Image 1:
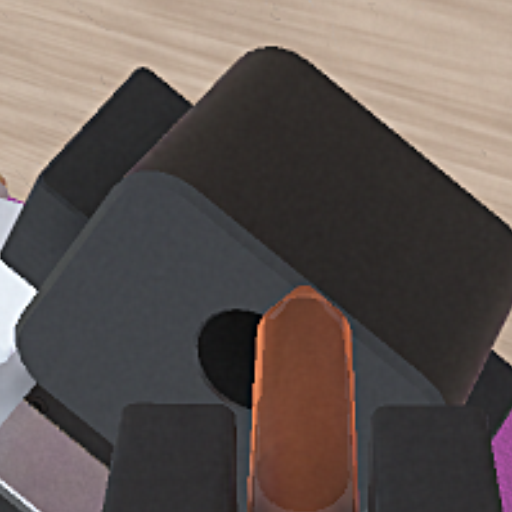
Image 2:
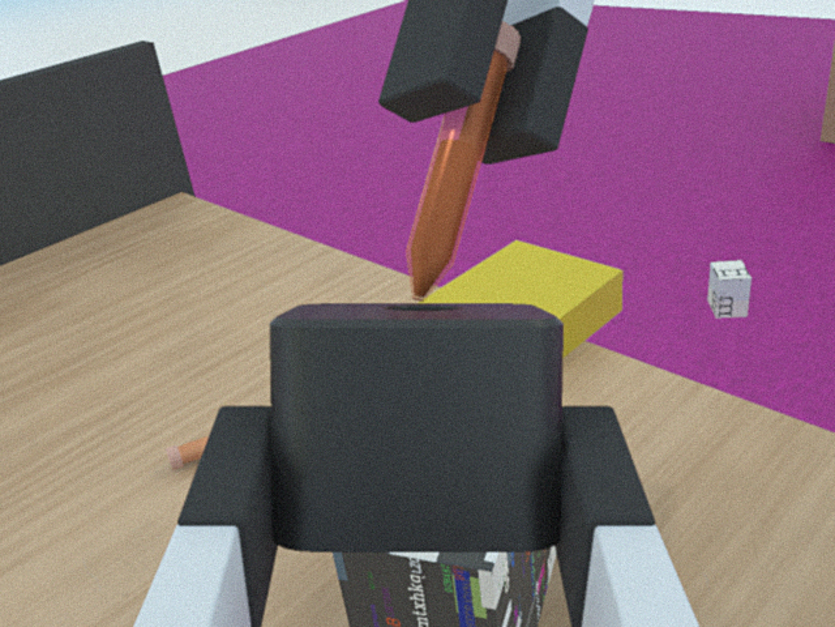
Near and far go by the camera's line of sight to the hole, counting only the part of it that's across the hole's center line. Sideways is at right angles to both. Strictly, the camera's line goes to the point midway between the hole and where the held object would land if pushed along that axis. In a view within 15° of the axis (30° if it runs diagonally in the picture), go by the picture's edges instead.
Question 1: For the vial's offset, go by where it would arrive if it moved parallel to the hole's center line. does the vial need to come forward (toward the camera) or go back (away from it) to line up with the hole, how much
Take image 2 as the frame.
forward, 12.5 mm
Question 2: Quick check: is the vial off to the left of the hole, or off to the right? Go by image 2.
It's off to the left.
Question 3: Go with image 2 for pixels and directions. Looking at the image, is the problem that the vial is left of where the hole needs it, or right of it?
It's left of it.
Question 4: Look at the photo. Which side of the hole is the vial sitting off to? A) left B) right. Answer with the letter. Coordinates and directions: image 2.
A
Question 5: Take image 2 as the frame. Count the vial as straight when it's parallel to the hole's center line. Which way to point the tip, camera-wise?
Away from the camera.
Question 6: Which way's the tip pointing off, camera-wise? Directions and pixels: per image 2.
Toward the camera.
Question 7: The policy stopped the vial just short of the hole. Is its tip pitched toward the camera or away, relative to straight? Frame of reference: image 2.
Its tip is pitched toward the camera.
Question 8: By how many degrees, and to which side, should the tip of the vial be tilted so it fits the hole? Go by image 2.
15° to the right
